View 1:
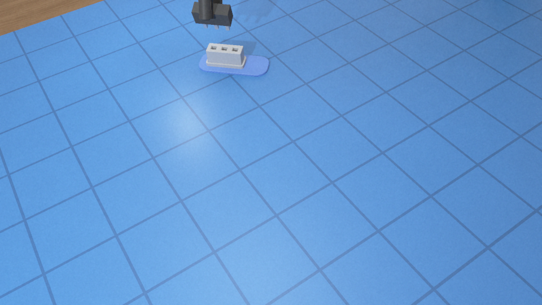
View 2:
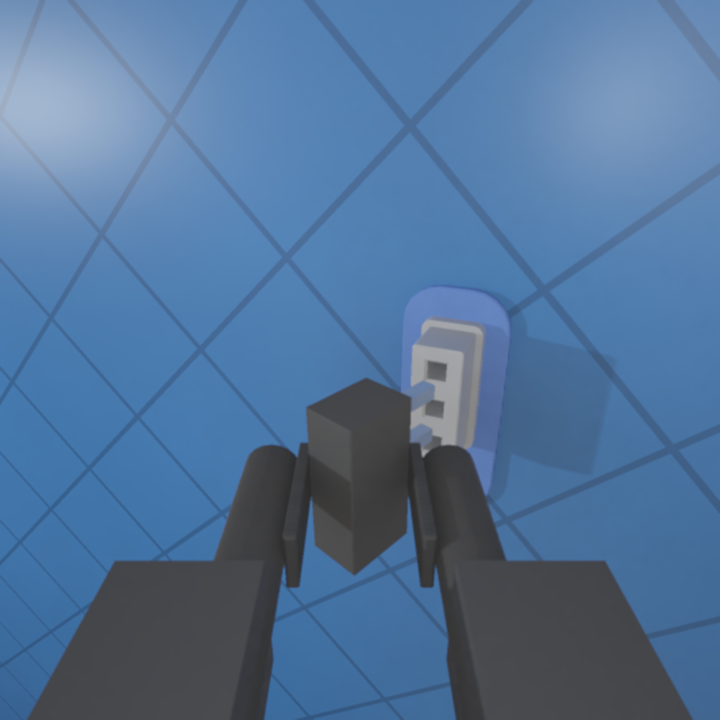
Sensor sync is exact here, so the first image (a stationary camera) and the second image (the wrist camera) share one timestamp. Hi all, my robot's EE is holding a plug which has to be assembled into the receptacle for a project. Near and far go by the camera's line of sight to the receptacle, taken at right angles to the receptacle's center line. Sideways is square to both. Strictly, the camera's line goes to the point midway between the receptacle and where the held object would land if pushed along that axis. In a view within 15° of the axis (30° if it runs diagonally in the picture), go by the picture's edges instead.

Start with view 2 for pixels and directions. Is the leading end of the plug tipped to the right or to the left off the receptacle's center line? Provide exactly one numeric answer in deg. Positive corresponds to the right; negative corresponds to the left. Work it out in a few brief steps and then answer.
Leading end at (426, 432)
30 mm back along its center line: (338, 489)
If it were straight, that would be at (382, 506)
The difference has a component of 47.0 px to the left
At about 4.9 px/mm, that's 47.0 / 4.9 = 9.6 mm
Its back end leans asin(9.6 / 30) = 19° that way, so its leading end points to the right
=> 19
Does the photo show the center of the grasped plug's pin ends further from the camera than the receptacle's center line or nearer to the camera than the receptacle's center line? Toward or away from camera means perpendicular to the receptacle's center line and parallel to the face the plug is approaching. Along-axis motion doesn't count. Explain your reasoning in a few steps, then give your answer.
View 2: leading end at (426, 432), receptacle at (433, 409)
View 1: leading end at (217, 28), receptacle at (224, 48)
Let g be the gap along the axis, d the offset away from view 2's camera, and s the offset to the right in view 2
s ≈ 1.4 mm
In view 2 it looks 5.6 mm out along the axis: 0.55 g + 0.84 d - 0.01 s = 5.6
In view 1 it looks 21.5 mm out along the axis: 0.81 g - 0.4 d + 0.44 s = 21.5
Solving: g = 22.0 mm, d = -7.7 mm
=> nearer
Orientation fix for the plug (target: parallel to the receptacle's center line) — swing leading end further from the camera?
yes
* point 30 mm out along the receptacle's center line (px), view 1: (221, 24)
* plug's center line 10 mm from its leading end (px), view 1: (215, 22)
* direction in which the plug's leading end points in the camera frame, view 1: [0.08, 0.34, 0.94]
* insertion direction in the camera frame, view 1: [0.04, 0.65, 0.76]
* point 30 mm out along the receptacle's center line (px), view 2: (398, 467)
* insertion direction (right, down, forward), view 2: [0.40, -0.39, 0.83]
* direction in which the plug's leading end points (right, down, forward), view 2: [0.70, -0.32, 0.64]
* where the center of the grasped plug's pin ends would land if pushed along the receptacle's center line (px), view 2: (449, 392)
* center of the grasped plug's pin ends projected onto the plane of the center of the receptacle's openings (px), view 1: (219, 45)
